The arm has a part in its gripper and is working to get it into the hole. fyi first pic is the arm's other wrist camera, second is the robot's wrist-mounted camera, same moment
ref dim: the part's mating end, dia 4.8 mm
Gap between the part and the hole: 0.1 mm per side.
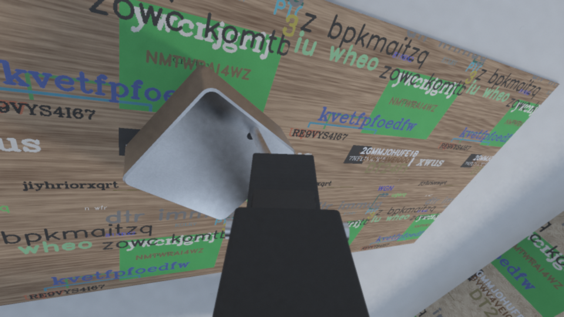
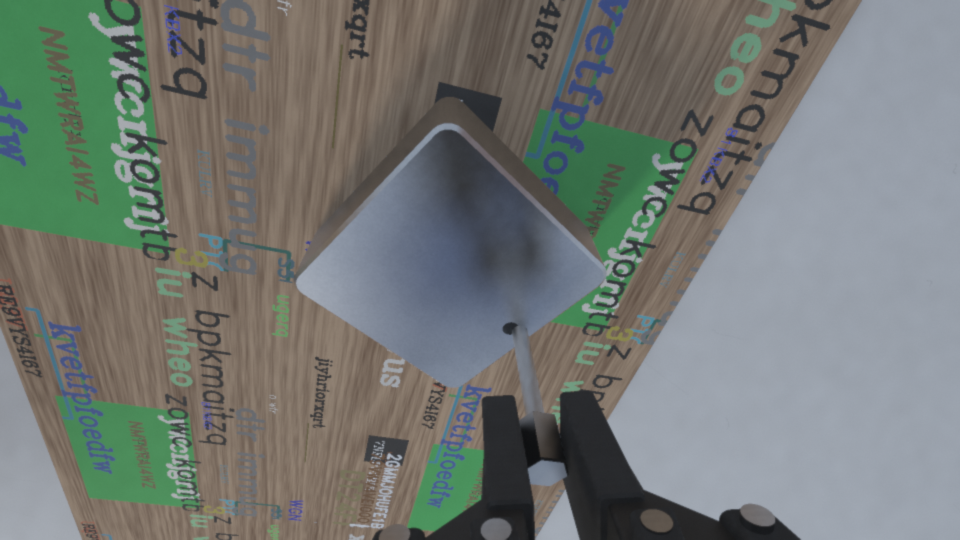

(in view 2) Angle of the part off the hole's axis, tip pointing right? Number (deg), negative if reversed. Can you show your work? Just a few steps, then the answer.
Tip at (519, 331)
30 mm back along its center line: (534, 411)
If it were straight, that would be at (532, 411)
The difference has a component of 2.1 px right
At about 4.0 px/mm, that's 2.1 / 4.0 = 0.5 mm
Its back end leans asin(0.5 / 30) = 1° that way, so its tip points left
So: -1
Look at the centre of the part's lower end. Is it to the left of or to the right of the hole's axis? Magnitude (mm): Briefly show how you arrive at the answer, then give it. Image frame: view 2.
Tip at (519, 331), hole at (510, 328)
Gap along the axis ≈ 0.2 mm
Pushed straight in, it lands at (519, 331)
Its miss has a component of 8.7 px right
Scale that way ≈ 3.32 px/mm
Offset = 8.7 / 3.32 = 2.6 mm
So: 2.6 mm right
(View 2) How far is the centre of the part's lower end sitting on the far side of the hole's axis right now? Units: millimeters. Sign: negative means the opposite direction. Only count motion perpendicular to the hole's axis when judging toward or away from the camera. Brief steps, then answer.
View 2: tip at (519, 331), hole at (510, 328)
View 1: tip at (254, 130), hole at (251, 135)
Let g be the gap along the axis, d the offset away from view 2's camera, and s the offset to the right in view 2
s ≈ 2.6 mm
In view 2 it looks 1.3 mm out along the axis: 0.66 g + 0.75 d - 0.01 s = 1.3
In view 1 it looks 2.1 mm across the axis (right is positive): 0.98 d + 0.21 s = 2.1
Solving: g = 0.2 mm, d = 1.6 mm
So: +1.6
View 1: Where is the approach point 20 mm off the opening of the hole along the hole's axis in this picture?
(263, 161)
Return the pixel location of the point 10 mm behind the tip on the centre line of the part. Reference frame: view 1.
(259, 142)
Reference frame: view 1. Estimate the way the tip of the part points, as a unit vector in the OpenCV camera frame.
[-0.34, -0.61, 0.71]
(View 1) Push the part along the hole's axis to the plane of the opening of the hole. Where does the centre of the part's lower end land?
(254, 130)
